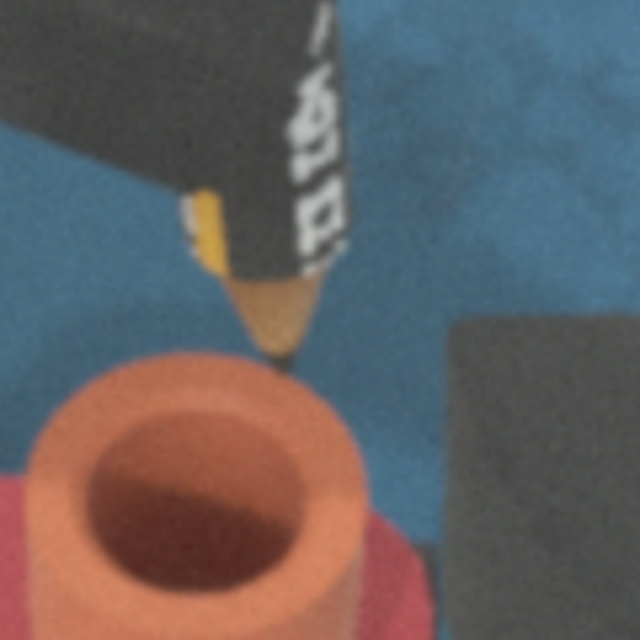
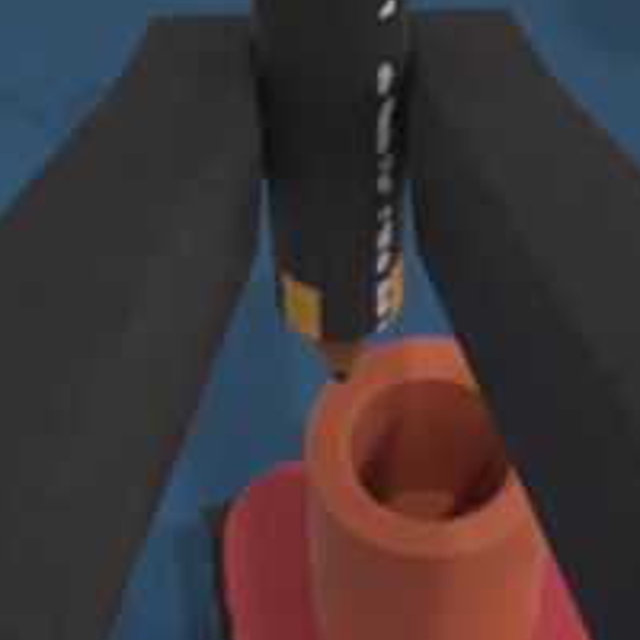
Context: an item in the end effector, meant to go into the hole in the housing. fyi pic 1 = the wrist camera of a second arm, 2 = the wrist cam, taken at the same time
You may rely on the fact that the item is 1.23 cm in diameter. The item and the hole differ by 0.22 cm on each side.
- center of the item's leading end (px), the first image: [283, 370]
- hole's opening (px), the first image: [196, 492]
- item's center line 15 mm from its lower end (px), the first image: [270, 246]
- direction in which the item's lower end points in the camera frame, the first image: [0.09, 0.61, 0.78]
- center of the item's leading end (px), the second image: [341, 378]
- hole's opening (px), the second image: [431, 442]
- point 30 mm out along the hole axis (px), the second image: [437, 264]
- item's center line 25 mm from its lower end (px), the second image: [337, 248]
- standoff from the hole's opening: 4.8 mm
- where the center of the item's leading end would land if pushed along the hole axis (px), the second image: [341, 404]
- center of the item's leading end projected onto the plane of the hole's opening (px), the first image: [281, 407]
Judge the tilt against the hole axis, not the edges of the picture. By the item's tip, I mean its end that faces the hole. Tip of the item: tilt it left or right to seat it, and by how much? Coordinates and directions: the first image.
Left by 5°
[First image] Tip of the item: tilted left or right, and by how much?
Right by 5°
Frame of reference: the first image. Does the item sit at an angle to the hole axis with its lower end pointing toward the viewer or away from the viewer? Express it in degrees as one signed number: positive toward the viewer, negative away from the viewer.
1
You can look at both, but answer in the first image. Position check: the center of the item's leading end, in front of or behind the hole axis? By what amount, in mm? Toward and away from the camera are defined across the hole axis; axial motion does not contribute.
behind, 8.1 mm
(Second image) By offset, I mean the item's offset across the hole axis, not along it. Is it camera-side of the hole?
No.
